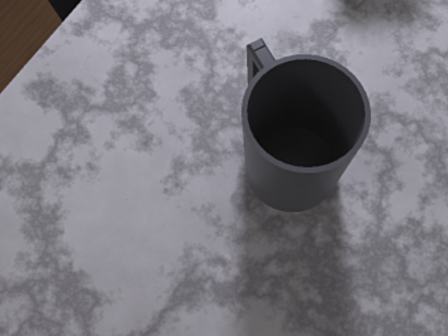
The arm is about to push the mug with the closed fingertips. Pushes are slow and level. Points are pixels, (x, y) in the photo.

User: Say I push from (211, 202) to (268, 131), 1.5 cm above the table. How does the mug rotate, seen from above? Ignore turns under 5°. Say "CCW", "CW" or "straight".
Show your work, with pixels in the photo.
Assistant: In the photo, it goes mostly up.
The center of mass is at (292, 140). Projected to the push's height, it's at (289, 155).
The push's line passes left of the center of mass.
Pushing up, left of the center of mass, turns it clockwise.
Answer: CW
